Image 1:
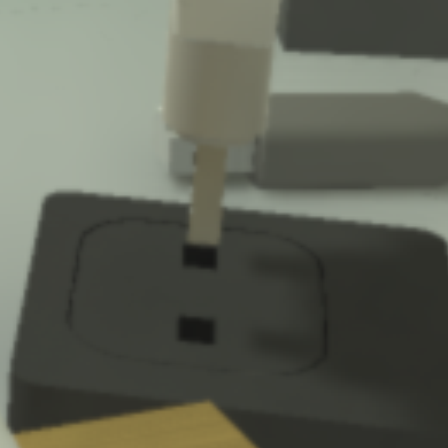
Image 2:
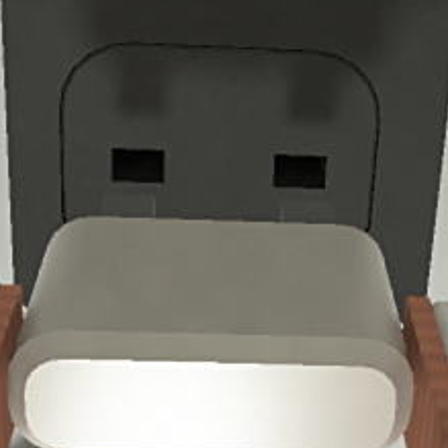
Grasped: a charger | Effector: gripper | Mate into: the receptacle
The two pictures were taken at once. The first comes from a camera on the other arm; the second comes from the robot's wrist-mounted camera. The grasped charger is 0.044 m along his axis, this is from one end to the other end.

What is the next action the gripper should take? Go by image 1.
It's lined up and straight, so slide it straight in.
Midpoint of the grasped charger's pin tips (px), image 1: (205, 200)
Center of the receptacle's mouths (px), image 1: (198, 292)
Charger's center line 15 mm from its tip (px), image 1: (213, 99)
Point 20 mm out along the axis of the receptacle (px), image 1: (208, 159)
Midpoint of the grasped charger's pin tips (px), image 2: (218, 211)
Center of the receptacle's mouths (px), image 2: (219, 168)
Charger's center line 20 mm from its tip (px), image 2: (216, 285)
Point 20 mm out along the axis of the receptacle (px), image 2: (217, 232)
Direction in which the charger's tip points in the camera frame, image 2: [-0.06, -0.41, 0.91]
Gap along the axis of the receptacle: 13.8 mm
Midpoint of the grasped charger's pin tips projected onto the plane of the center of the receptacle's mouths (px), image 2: (219, 168)
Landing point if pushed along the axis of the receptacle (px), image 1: (198, 292)
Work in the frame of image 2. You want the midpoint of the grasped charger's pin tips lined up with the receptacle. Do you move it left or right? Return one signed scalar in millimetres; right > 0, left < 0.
0.0
